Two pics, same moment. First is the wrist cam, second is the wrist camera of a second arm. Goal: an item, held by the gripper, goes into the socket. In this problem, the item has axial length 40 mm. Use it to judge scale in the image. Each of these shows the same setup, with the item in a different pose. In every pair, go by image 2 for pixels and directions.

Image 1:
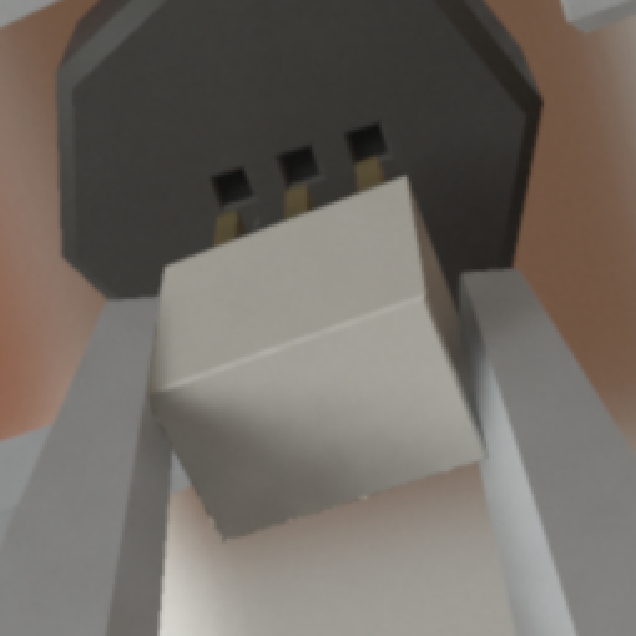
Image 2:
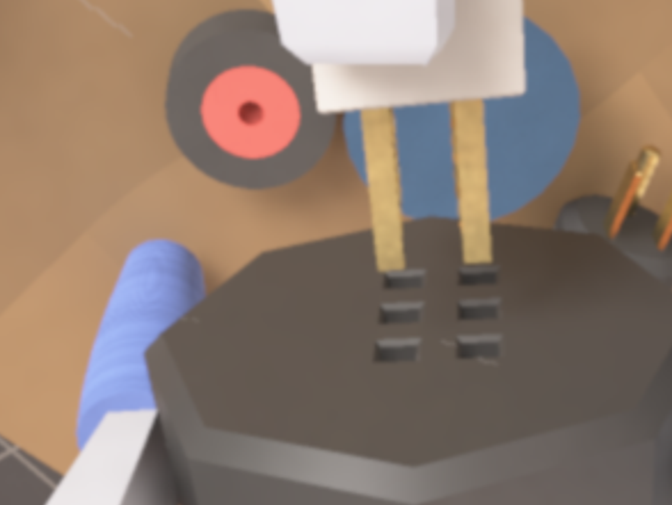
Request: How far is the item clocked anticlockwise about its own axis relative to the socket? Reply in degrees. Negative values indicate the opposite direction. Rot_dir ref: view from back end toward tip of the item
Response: 3
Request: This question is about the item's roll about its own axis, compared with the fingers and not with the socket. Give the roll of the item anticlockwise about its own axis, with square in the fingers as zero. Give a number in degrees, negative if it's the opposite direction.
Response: 18
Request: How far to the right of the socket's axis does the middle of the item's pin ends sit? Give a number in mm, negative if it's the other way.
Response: -0.4
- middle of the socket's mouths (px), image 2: (440, 311)

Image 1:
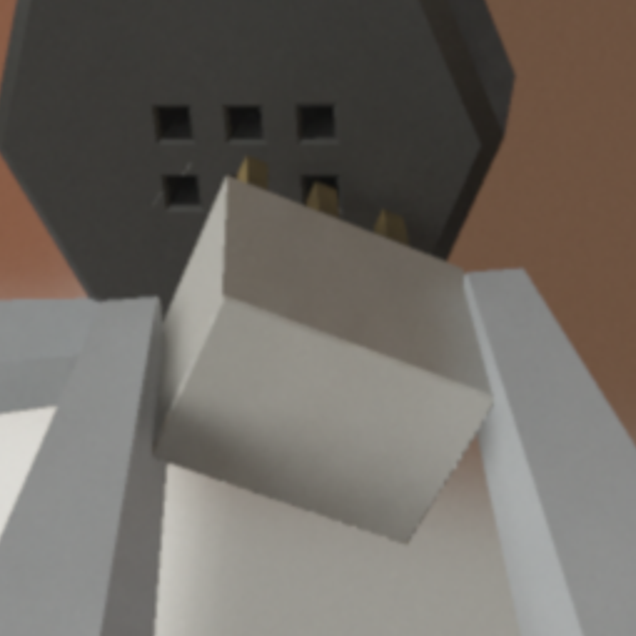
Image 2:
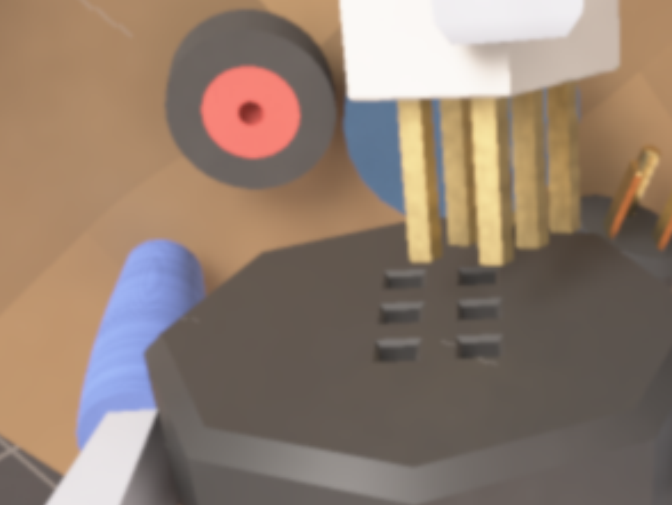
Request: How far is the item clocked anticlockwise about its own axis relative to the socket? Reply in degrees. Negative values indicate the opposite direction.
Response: -28
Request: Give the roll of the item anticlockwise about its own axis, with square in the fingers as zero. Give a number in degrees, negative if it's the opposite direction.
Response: -28
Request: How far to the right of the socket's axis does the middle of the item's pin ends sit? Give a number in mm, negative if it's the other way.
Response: 6.3
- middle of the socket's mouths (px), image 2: (440, 311)

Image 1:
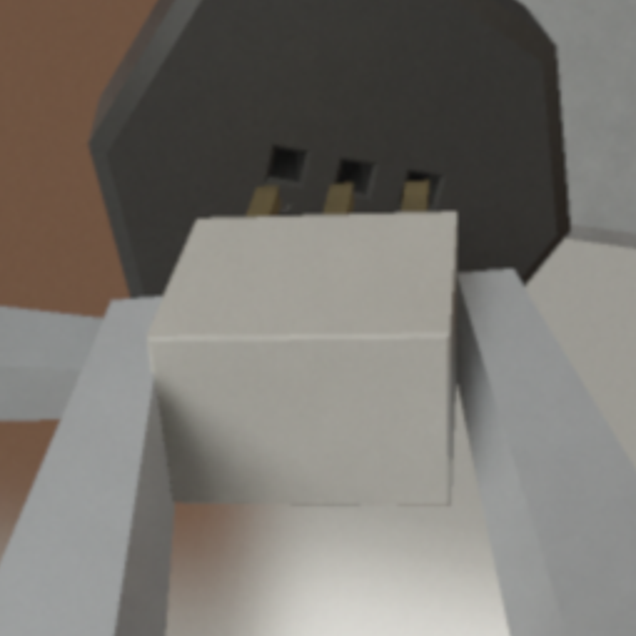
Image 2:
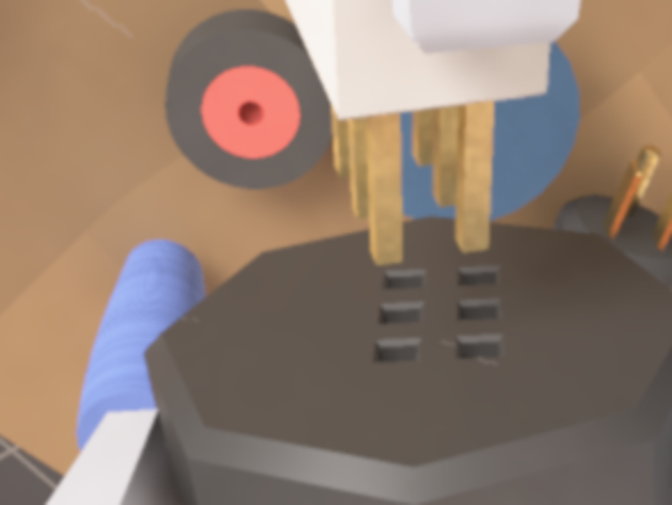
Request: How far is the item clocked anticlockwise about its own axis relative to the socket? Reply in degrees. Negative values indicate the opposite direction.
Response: 16
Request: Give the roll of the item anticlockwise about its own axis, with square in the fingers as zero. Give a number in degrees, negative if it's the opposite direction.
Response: 0
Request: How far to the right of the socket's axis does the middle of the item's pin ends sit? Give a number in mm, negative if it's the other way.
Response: -2.4
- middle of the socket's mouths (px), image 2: (440, 311)
